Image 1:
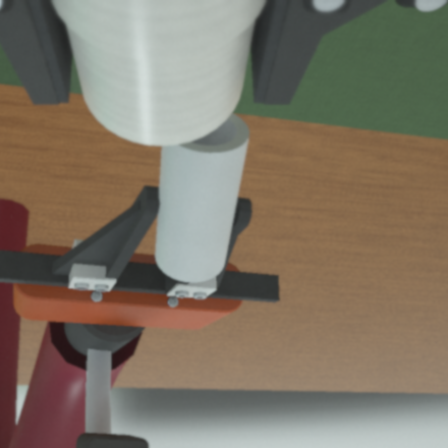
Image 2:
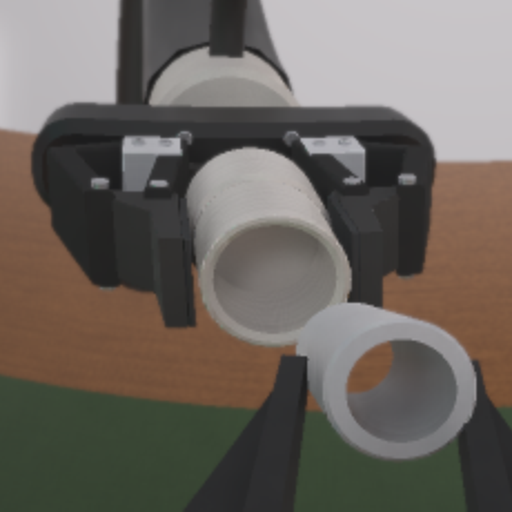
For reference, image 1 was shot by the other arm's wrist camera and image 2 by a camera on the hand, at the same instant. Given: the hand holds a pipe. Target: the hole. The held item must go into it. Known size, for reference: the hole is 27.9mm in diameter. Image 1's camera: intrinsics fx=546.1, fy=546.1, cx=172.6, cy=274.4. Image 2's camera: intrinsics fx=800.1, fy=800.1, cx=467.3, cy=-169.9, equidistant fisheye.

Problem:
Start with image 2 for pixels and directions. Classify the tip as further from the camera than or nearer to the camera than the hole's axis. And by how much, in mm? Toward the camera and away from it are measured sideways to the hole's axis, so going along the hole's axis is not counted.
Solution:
8 mm further
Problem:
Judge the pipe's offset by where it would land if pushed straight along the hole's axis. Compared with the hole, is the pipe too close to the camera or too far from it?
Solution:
Too far
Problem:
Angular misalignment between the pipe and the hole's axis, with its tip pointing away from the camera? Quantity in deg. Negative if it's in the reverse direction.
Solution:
+24
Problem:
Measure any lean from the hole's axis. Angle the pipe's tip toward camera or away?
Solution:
toward
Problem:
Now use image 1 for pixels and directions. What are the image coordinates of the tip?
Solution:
(206, 128)
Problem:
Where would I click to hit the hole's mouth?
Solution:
(162, 77)
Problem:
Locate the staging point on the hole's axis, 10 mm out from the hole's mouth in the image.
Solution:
(163, 107)
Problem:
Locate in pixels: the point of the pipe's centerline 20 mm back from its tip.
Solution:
(198, 190)
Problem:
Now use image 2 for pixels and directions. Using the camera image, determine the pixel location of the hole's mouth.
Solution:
(276, 283)
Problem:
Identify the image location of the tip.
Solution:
(352, 355)
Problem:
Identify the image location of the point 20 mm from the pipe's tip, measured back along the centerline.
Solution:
(369, 368)
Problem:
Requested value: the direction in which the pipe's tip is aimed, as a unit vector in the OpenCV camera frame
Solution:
[-0.28, 0.50, 0.82]
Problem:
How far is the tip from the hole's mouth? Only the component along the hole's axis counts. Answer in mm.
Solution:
26 mm
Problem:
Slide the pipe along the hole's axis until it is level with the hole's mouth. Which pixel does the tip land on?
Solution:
(325, 301)
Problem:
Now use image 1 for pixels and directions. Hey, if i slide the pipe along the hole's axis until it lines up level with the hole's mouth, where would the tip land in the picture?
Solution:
(213, 57)
